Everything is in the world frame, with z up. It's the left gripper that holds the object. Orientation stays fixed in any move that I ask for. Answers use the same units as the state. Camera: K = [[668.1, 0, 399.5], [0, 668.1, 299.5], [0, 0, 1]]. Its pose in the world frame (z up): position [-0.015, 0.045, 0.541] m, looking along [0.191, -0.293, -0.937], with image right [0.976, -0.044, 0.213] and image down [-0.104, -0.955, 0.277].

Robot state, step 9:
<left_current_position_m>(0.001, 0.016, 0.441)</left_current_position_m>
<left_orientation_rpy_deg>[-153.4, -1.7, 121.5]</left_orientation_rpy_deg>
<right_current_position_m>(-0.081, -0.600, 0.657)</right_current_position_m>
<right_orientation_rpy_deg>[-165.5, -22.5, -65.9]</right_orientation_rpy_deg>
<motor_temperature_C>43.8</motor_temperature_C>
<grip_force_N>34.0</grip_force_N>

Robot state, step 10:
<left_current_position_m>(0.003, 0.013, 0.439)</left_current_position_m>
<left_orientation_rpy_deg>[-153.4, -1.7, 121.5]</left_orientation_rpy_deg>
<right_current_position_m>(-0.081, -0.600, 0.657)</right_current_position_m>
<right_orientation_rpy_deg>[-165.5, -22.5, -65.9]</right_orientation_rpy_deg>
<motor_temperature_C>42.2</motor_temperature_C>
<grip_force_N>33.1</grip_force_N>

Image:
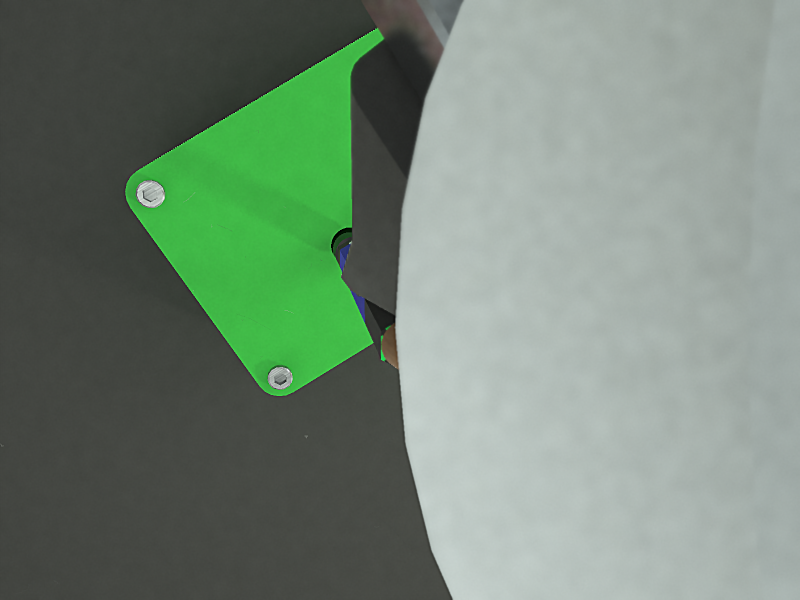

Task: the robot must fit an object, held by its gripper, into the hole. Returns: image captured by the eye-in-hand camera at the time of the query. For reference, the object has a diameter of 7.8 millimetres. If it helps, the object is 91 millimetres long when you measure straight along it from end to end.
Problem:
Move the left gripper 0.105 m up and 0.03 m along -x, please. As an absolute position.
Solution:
(-0.027, 0.013, 0.544)

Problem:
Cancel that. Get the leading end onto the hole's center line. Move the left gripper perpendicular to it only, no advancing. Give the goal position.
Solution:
(0.003, 0.013, 0.439)

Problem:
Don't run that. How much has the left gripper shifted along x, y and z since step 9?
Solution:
(0.002, -0.003, -0.002)
